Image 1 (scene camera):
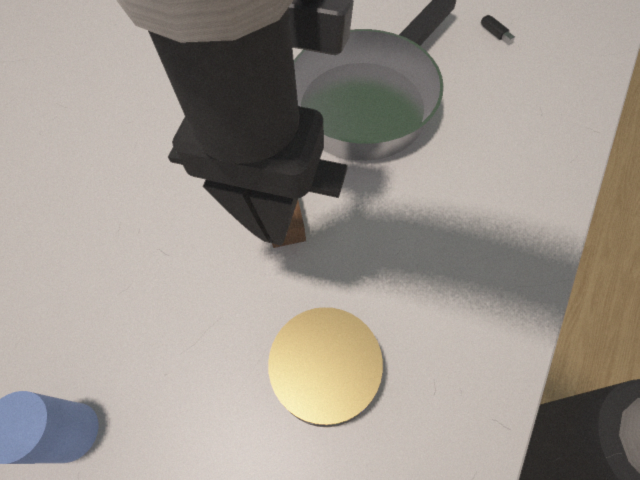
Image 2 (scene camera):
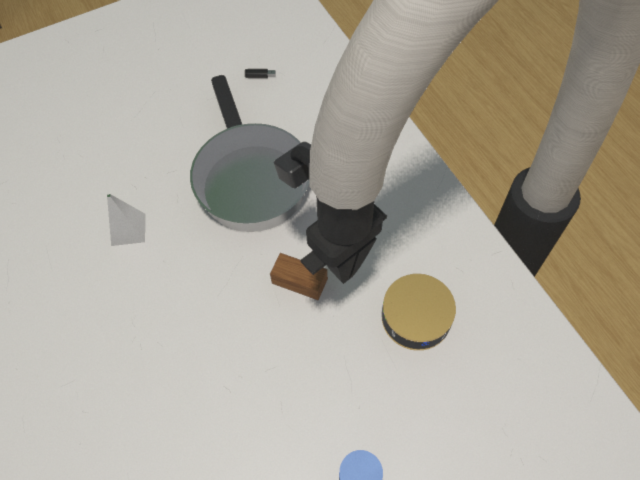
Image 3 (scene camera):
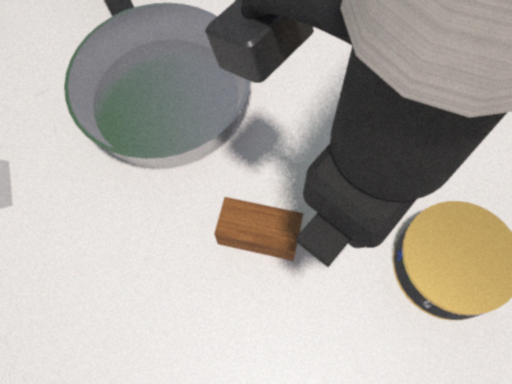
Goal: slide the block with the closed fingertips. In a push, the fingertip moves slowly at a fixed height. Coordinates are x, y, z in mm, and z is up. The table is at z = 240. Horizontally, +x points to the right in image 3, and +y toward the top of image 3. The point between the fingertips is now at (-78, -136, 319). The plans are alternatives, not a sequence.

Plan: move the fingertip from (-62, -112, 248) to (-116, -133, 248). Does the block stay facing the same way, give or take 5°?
No

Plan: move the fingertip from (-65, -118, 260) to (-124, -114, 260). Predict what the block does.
It slides along with almost no turn.

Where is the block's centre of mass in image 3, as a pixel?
(259, 229)

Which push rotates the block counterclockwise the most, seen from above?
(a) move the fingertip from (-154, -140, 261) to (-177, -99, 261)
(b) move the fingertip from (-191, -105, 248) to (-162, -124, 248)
(b)

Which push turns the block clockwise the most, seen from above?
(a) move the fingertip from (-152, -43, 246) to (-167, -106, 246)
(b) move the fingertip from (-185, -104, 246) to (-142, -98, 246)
(b)
